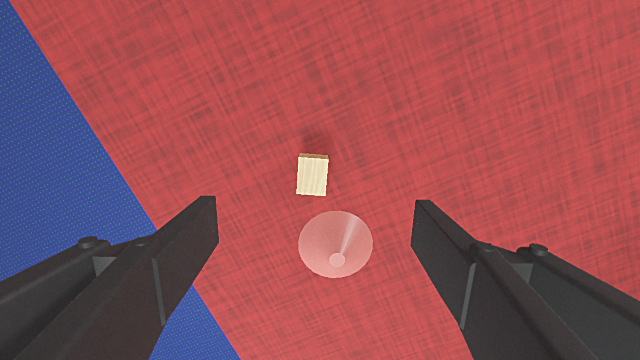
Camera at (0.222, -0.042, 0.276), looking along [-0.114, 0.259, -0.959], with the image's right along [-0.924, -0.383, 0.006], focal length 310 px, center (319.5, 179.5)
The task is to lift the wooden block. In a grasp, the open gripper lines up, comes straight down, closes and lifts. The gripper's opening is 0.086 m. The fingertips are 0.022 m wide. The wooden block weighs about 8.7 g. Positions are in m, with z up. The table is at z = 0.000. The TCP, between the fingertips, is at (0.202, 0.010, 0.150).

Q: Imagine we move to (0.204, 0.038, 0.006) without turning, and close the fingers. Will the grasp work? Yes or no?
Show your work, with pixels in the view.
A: Open fingertips: (255, 180) and (350, 181)
Their height above the table: 0.006 m
Way in: clear.
The fingers overlap it by 0.011 m from their tips.
Width at the pads: 0.025 m
Once gripped, the pads press on it head-on.
Weight: about 8.7 g
Center of mass: (312, 174), 0.009 m horizontally from the middle of where it's gripped
The pads can hold that.
Answer: Yes
